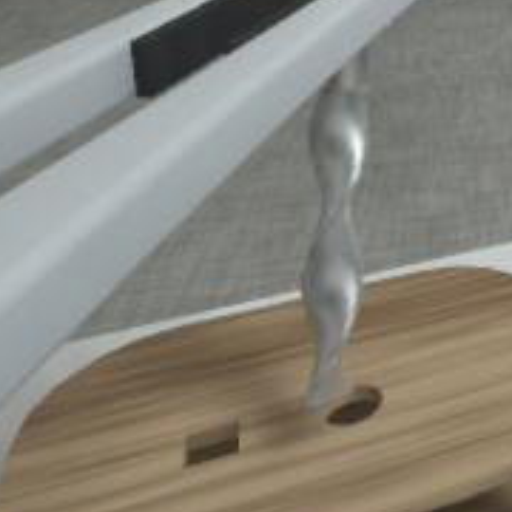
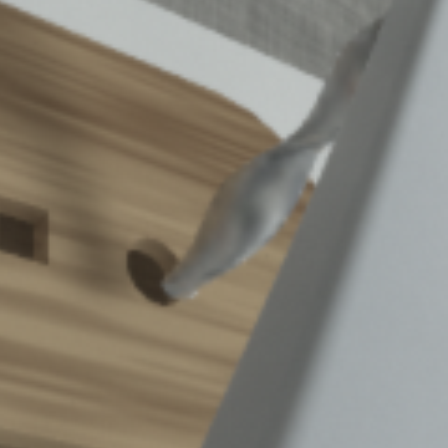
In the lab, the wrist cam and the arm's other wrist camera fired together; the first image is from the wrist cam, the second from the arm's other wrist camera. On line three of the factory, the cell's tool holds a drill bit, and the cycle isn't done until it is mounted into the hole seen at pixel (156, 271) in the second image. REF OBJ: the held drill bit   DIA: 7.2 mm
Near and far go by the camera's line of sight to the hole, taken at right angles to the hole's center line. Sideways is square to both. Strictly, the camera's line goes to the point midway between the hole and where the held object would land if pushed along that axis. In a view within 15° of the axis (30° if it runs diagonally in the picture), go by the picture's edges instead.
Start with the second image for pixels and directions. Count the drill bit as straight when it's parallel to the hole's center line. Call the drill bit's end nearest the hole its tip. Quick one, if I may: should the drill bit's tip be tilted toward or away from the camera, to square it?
Away

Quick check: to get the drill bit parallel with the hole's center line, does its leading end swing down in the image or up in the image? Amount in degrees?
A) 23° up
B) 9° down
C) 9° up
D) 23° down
C

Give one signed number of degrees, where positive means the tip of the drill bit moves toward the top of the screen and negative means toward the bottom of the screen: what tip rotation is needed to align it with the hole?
9

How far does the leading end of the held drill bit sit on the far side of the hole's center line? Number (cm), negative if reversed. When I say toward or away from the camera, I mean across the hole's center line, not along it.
-0.63

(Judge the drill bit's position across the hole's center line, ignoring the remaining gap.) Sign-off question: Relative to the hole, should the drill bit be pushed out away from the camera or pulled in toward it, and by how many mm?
Out away from the camera, 6.3 mm
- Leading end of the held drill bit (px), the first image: (327, 398)
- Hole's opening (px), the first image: (352, 404)
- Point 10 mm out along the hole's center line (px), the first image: (346, 339)
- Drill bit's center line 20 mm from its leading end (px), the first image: (334, 232)
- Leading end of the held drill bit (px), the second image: (180, 286)
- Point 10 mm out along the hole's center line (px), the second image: (218, 219)
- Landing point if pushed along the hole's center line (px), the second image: (136, 321)
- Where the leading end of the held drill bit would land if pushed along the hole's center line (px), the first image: (331, 443)

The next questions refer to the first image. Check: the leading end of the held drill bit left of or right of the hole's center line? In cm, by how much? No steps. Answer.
0.28 cm left

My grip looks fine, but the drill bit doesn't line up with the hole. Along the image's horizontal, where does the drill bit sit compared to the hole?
To the left of it.
